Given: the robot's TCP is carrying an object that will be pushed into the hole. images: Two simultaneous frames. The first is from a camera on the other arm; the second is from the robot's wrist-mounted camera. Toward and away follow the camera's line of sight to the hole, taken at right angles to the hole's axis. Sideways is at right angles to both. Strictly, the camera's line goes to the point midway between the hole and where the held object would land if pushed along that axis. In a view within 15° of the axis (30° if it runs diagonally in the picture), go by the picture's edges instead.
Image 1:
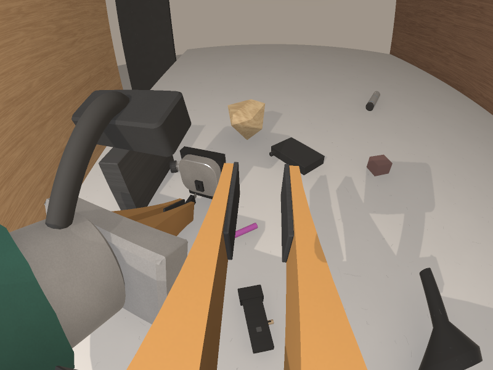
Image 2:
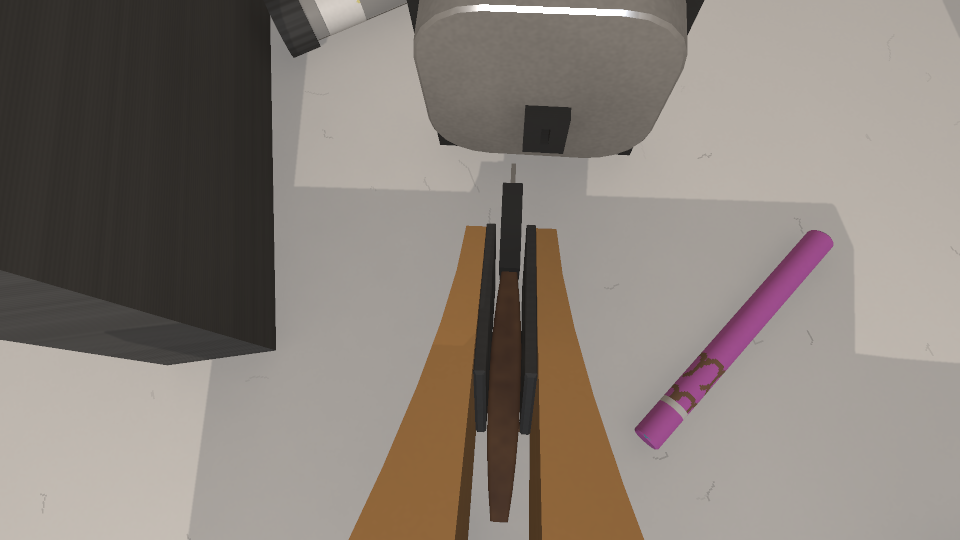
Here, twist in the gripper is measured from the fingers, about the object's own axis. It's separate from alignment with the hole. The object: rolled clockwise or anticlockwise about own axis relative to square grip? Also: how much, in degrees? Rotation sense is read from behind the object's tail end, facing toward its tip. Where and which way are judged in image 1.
0°
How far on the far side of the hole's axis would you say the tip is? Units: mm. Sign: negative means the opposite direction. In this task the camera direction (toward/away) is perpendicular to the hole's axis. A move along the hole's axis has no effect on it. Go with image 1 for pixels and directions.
12
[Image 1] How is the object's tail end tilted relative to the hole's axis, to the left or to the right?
Right
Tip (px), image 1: (195, 194)
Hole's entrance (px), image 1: (198, 186)
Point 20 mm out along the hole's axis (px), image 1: (187, 201)
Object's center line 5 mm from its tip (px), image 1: (193, 198)
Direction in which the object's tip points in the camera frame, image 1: [0.34, -0.65, 0.68]
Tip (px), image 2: (513, 167)
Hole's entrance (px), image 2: (544, 137)
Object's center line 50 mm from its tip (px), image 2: (502, 443)
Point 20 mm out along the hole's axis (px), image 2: (538, 249)
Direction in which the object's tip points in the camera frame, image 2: [0.05, -0.97, 0.24]
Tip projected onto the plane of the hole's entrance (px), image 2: (513, 166)
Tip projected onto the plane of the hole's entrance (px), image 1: (196, 194)
